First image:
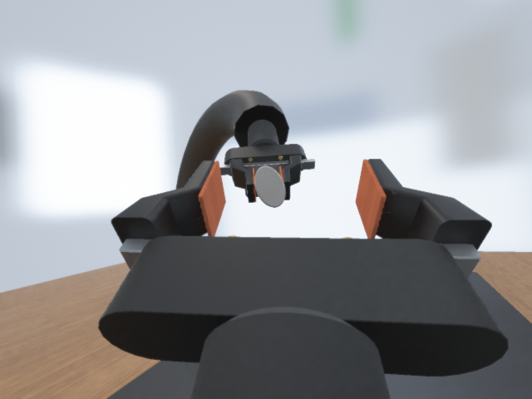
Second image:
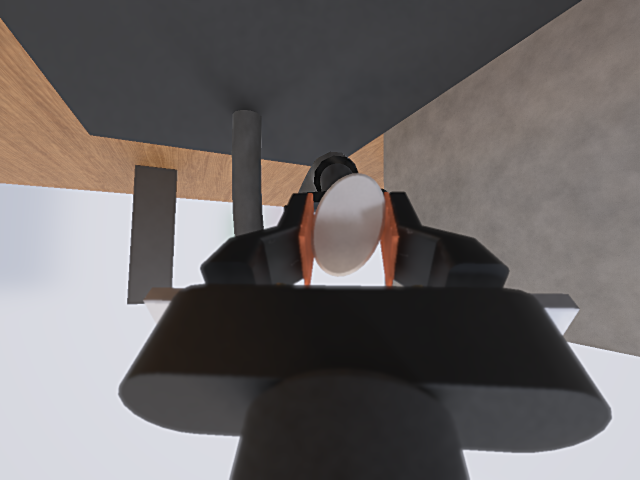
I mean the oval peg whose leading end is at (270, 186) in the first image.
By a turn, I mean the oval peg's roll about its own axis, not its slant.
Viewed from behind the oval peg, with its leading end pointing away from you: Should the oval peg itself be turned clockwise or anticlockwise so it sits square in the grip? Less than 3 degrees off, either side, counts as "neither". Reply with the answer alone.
anticlockwise
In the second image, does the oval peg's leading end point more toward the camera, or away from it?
away
